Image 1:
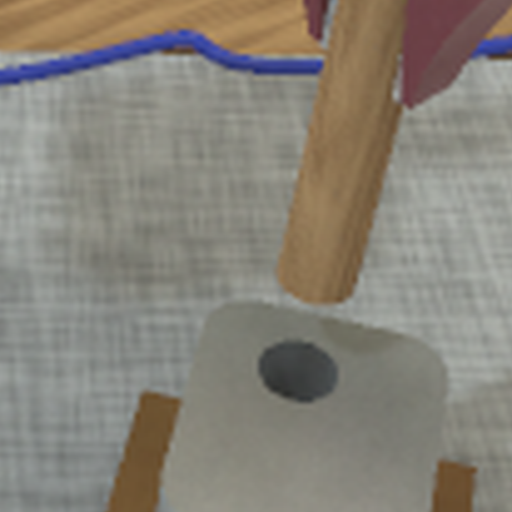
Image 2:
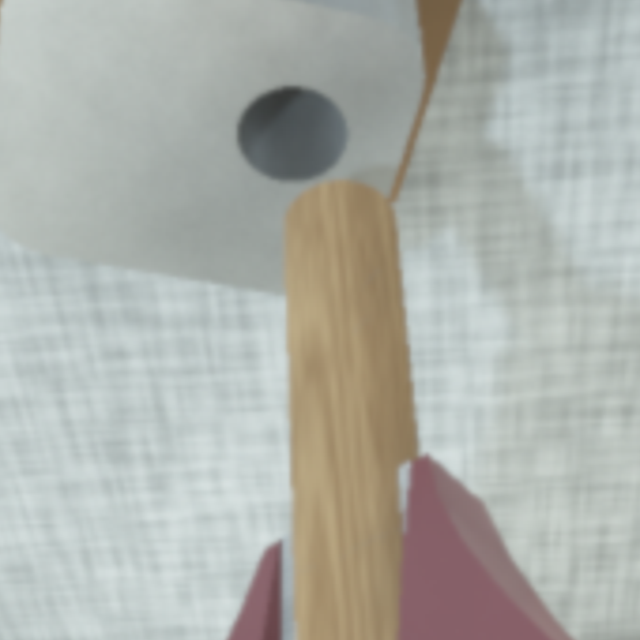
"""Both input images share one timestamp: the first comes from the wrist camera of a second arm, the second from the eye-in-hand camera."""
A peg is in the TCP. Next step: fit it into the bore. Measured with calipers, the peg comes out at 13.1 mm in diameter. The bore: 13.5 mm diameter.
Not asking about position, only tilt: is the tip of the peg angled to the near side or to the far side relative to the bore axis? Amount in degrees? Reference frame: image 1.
near side, 1°
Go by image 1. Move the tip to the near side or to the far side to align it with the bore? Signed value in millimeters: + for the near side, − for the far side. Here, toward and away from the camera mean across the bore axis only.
+5
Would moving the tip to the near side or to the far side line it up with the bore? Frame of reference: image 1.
near side
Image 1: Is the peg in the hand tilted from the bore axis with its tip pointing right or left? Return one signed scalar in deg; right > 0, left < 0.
-2
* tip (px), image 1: [314, 284]
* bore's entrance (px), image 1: [298, 370]
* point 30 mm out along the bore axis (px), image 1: [324, 241]
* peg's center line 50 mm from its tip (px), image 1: [374, 43]
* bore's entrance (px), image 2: [292, 135]
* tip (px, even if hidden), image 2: [339, 217]
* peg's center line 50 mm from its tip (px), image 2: [360, 546]
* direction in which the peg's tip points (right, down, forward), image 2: [-0.04, -0.78, 0.63]
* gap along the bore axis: 15 mm
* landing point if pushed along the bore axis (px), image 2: [335, 141]
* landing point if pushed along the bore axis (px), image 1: [301, 347]
